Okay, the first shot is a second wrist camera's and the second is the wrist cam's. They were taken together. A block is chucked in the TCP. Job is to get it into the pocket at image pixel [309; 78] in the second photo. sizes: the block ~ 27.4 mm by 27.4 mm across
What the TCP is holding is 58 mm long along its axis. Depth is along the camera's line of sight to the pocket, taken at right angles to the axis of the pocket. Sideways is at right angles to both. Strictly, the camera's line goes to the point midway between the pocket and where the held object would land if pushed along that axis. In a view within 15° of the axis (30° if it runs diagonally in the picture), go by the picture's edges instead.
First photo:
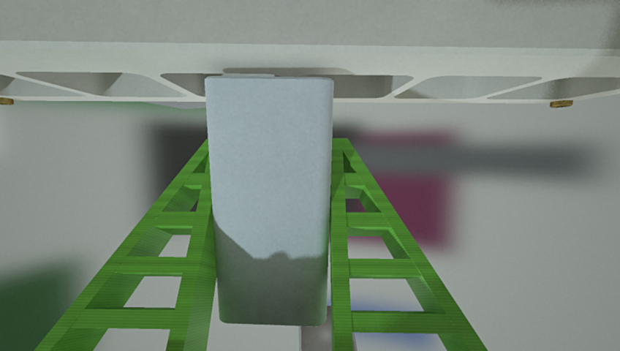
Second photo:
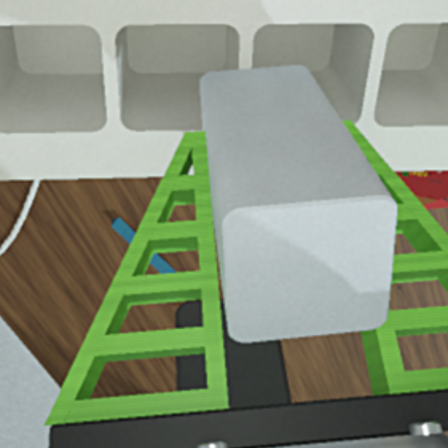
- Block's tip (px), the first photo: (276, 85)
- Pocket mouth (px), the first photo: (233, 87)
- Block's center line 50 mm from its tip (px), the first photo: (278, 266)
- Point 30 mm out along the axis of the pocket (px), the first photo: (237, 190)
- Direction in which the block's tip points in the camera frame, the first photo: [0.01, -0.98, -0.20]
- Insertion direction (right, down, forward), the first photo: [0.00, -0.99, -0.10]
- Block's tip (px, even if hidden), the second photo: (255, 117)
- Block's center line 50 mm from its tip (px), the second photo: (299, 242)
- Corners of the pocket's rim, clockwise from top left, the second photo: (254, 23), (377, 22), (359, 127), (247, 129)
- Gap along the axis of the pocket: 2 mm
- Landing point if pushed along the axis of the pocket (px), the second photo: (255, 114)
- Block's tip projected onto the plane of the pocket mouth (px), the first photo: (276, 79)

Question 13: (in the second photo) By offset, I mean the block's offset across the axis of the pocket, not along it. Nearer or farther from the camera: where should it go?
nearer

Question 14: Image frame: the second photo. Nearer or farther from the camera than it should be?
farther

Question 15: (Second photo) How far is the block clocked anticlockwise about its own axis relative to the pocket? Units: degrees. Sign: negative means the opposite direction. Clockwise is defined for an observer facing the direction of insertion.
4

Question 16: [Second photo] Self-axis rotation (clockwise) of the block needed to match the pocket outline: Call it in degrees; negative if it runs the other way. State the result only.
4

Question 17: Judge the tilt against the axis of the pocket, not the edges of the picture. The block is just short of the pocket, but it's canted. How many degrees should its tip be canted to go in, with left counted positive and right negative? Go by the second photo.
-3°

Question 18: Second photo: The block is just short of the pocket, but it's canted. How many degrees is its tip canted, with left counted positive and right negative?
+3°

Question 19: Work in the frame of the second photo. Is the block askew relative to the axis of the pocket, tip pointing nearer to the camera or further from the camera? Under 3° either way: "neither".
Further

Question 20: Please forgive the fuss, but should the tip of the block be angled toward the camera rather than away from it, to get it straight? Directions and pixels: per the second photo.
Yes

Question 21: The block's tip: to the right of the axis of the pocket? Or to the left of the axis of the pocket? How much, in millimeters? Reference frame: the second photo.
Left, 16 mm

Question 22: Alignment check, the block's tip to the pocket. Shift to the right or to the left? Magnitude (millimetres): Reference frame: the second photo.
Right, 16 mm

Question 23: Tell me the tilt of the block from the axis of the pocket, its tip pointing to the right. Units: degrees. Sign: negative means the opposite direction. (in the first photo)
0

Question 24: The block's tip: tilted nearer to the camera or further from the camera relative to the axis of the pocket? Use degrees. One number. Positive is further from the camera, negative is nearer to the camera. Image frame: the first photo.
-5

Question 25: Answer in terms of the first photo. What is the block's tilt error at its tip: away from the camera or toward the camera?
The tip is off by 5° toward the camera.
